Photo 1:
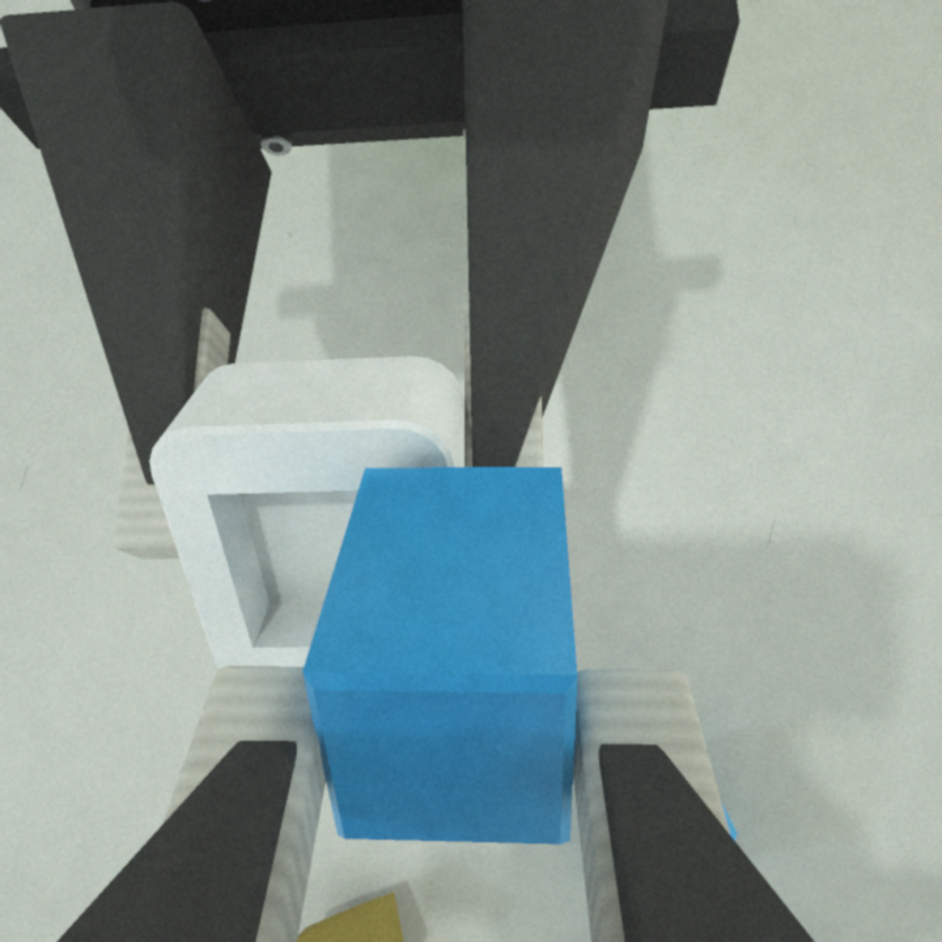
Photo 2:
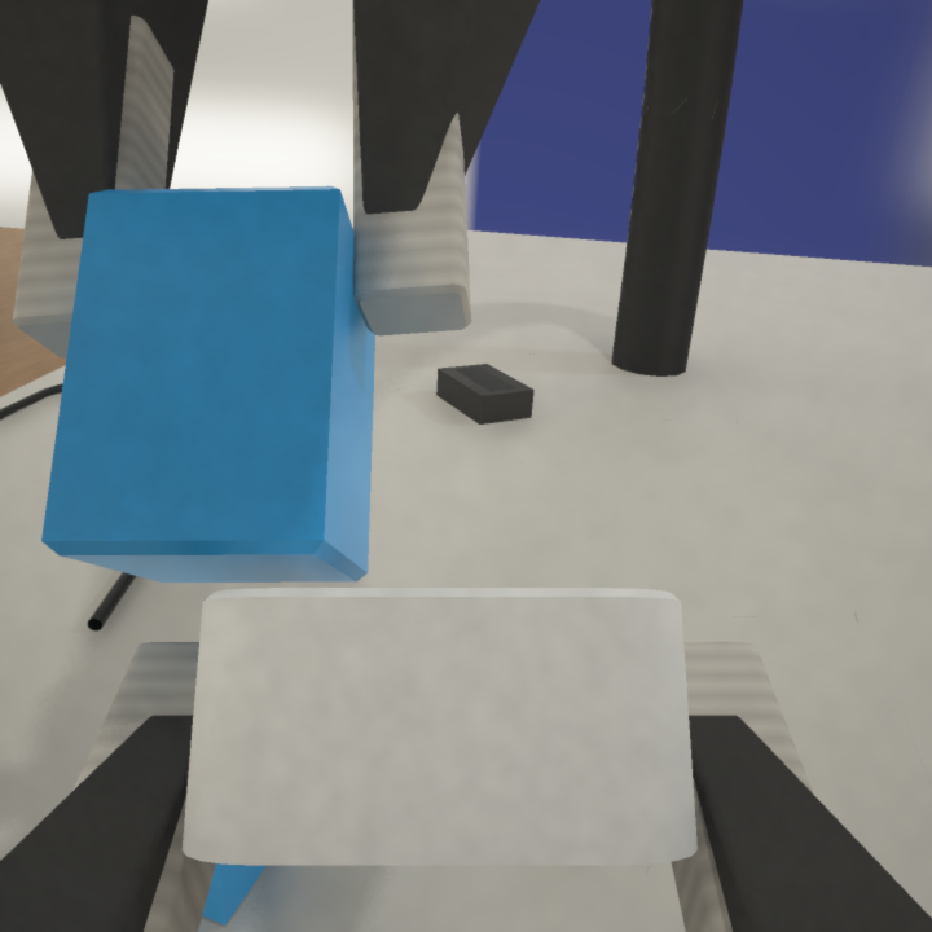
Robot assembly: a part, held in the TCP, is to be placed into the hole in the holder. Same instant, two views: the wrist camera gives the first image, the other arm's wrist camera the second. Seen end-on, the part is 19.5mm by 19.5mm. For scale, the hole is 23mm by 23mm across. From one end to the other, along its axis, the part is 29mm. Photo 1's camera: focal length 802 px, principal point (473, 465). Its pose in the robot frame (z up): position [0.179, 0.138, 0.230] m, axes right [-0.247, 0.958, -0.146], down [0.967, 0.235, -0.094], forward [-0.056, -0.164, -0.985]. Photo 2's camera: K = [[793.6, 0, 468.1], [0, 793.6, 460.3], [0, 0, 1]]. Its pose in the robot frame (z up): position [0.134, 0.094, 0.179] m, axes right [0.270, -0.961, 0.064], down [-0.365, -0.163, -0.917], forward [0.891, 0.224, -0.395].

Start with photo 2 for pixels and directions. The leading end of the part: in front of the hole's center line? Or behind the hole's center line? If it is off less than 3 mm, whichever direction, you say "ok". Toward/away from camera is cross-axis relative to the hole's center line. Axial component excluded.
In front

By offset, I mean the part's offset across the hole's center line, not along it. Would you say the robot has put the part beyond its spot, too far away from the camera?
No
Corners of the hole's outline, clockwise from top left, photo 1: (206, 494), (417, 488), (437, 645), (252, 647)

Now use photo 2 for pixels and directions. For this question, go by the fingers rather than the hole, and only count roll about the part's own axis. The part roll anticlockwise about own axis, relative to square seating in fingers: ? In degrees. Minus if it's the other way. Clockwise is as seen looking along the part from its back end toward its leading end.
3
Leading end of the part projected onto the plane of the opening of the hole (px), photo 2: (224, 603)
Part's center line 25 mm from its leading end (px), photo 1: (449, 731)
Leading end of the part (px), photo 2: (227, 570)
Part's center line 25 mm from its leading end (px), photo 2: (249, 285)

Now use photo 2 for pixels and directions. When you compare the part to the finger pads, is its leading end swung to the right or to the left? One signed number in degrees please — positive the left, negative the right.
3
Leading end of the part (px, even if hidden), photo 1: (467, 540)
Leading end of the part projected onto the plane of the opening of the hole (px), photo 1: (468, 525)
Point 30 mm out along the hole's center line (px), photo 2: (441, 293)
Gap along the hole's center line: 3 mm
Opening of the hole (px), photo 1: (328, 574)

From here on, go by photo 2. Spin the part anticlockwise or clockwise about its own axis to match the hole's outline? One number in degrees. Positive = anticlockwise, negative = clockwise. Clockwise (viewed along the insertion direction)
2

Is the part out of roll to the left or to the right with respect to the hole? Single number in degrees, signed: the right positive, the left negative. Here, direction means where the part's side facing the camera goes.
-2
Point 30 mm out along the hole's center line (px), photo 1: (255, 807)
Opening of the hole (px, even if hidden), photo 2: (438, 609)

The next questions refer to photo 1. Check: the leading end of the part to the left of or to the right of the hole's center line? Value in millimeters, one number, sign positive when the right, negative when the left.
14

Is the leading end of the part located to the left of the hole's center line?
No
